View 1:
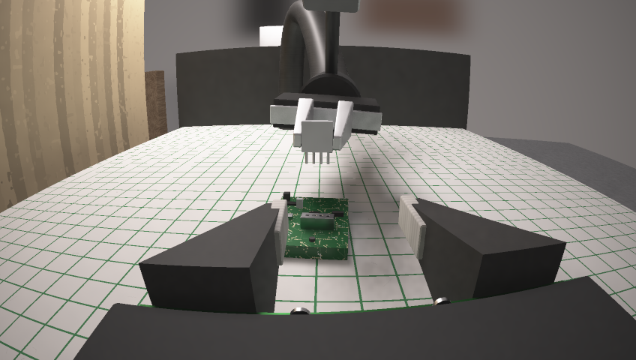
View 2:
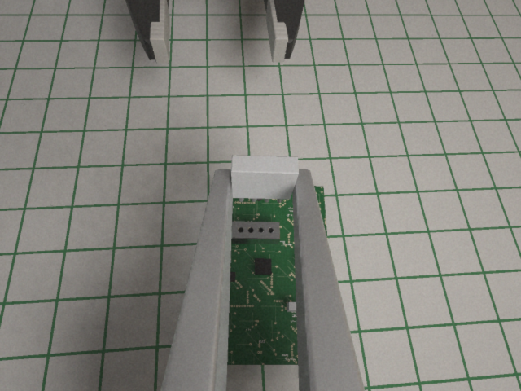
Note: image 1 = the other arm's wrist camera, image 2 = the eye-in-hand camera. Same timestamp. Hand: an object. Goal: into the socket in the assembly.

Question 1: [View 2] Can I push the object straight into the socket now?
Yes. It's lined up and straight, so guide it straight in.
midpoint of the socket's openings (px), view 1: (317, 215)
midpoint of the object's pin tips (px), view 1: (317, 163)
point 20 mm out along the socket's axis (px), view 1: (317, 189)
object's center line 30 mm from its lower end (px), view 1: (317, 121)
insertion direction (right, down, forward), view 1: [0.00, 0.95, 0.30]
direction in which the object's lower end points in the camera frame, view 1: [0.00, 0.95, 0.30]
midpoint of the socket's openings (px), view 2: (255, 229)
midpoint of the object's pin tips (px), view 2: (260, 200)
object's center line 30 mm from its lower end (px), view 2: (265, 164)
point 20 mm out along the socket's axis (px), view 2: (257, 216)
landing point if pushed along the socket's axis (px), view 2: (256, 229)
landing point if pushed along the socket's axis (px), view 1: (317, 215)
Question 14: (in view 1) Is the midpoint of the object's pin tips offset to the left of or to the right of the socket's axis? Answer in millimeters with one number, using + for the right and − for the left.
-0.3
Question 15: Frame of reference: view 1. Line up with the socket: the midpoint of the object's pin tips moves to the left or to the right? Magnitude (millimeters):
right, 0.3 mm
